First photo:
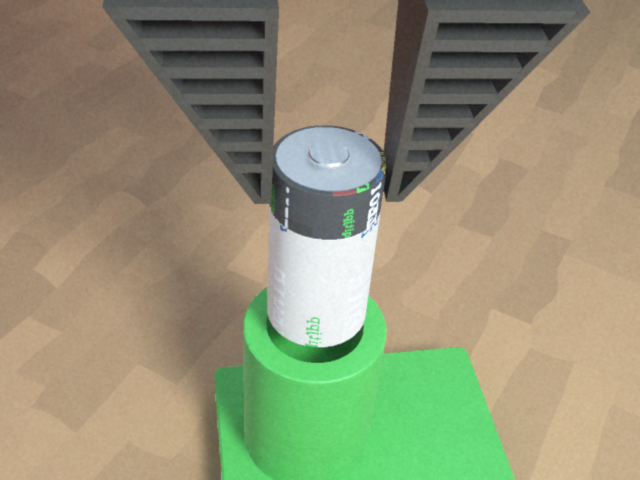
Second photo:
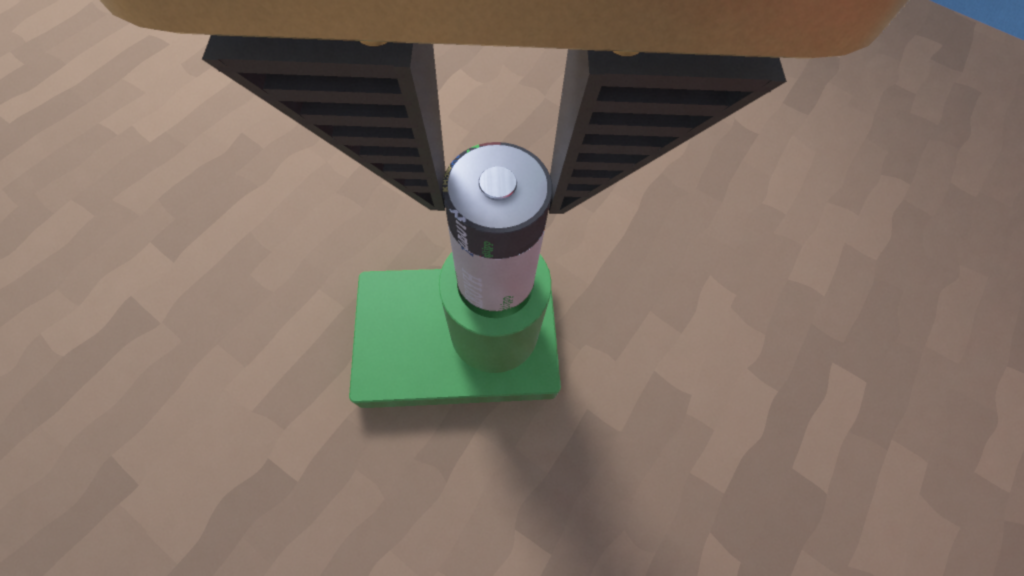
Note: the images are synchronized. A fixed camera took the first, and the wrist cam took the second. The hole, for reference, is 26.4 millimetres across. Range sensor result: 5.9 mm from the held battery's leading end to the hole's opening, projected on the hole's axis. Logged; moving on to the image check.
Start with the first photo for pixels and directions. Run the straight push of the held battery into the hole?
Yes. It's lined up and straight, so guide it straight in.

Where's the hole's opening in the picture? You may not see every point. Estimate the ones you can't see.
(315, 324)

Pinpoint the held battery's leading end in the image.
(316, 309)

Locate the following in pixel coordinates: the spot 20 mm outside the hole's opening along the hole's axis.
(319, 272)

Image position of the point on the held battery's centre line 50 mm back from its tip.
(328, 157)

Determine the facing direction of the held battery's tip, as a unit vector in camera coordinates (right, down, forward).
[-0.06, 0.73, 0.68]

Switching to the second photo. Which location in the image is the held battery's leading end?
(495, 274)

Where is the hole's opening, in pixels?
(495, 282)

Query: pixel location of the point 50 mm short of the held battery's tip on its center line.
(497, 184)

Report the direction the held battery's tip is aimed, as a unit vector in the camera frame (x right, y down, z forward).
[-0.04, 0.40, 0.92]

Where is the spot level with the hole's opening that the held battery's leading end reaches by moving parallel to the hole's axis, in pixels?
(495, 281)

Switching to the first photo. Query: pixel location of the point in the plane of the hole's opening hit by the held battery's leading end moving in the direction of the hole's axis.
(315, 324)

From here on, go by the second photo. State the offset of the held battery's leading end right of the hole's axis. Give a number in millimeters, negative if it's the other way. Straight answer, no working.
0
